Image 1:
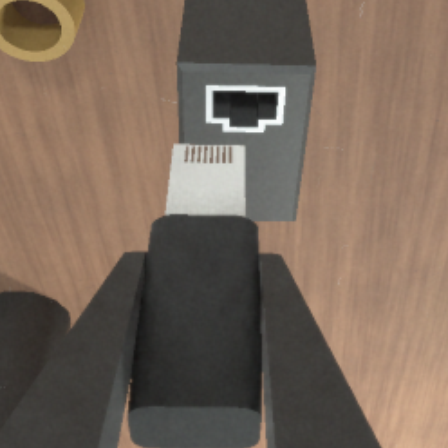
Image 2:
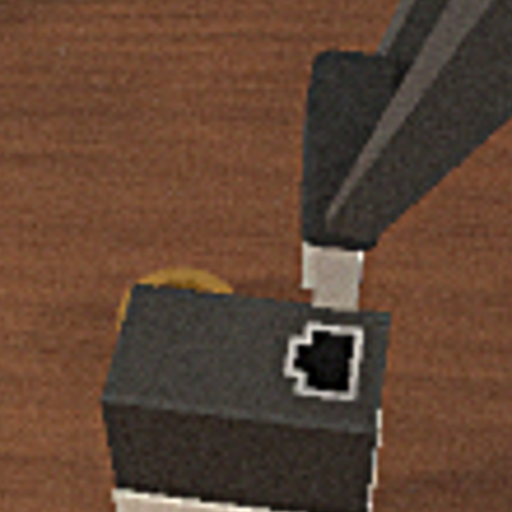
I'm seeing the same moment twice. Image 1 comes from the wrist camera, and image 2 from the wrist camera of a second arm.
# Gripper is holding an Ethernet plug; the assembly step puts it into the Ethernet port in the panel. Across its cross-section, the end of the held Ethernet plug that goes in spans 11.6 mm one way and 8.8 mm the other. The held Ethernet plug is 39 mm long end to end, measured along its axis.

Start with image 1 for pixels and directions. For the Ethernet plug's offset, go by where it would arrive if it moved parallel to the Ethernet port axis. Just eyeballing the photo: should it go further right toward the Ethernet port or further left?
It should go further right.
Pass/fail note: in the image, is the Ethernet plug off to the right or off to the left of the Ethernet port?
Off to the left
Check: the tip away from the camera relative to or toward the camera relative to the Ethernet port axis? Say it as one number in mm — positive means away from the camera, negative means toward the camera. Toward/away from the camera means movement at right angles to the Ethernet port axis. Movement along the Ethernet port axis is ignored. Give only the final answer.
-0.2
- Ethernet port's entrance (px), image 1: (244, 105)
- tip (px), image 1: (209, 157)
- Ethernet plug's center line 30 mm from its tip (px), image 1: (199, 343)
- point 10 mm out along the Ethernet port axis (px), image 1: (245, 146)
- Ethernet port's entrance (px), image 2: (330, 361)
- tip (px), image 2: (338, 281)
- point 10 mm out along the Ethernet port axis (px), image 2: (332, 321)
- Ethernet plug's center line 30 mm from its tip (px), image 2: (347, 138)
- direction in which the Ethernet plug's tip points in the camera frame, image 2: [-0.01, 0.66, 0.76]
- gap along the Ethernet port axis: 12.6 mm
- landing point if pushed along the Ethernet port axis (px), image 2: (335, 331)
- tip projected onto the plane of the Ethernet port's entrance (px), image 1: (212, 103)
